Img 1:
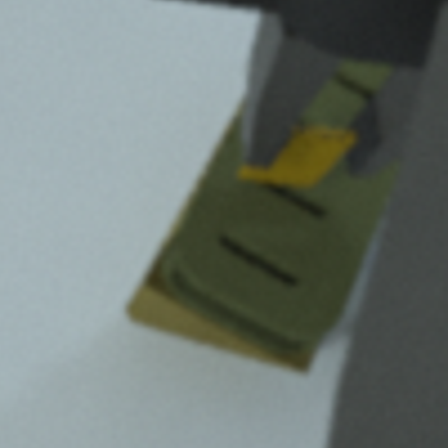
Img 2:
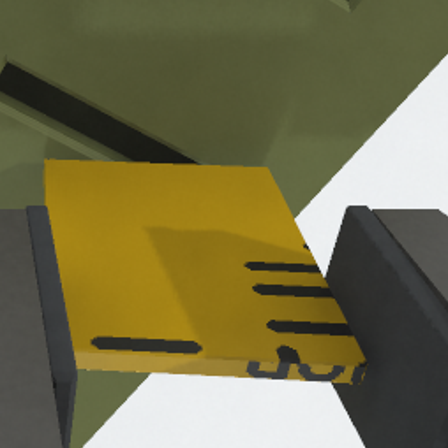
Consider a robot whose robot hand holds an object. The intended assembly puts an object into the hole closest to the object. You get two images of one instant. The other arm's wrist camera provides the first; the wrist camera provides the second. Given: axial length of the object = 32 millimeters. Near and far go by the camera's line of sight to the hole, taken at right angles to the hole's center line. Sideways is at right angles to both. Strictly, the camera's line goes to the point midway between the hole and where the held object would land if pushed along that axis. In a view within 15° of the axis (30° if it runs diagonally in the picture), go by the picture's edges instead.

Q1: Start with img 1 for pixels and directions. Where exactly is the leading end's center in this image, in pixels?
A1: (275, 180)

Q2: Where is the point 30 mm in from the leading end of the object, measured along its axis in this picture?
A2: (317, 134)

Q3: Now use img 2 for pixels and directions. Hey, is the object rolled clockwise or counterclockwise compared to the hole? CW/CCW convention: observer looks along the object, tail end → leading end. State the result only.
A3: Counterclockwise

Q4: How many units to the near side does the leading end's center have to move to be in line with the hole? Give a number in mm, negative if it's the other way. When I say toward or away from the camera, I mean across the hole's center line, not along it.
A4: 5.2

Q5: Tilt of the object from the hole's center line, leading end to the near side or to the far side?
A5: Far side

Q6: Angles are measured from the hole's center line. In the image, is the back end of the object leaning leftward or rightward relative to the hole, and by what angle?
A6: Leftward, 2°

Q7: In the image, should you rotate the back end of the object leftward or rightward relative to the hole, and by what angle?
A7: Rightward, 2°

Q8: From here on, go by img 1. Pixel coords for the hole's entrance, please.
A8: (291, 193)

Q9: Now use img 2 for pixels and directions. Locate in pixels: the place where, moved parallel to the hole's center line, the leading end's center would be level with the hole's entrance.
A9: (151, 162)

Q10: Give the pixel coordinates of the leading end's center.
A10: (153, 170)

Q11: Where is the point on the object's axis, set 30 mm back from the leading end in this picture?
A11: (201, 350)

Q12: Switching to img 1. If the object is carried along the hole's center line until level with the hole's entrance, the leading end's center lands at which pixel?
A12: (273, 182)

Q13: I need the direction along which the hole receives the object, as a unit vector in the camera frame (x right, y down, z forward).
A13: [-0.39, 0.60, 0.70]

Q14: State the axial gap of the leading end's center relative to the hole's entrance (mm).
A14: 1.7 mm

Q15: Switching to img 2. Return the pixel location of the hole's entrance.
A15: (101, 135)
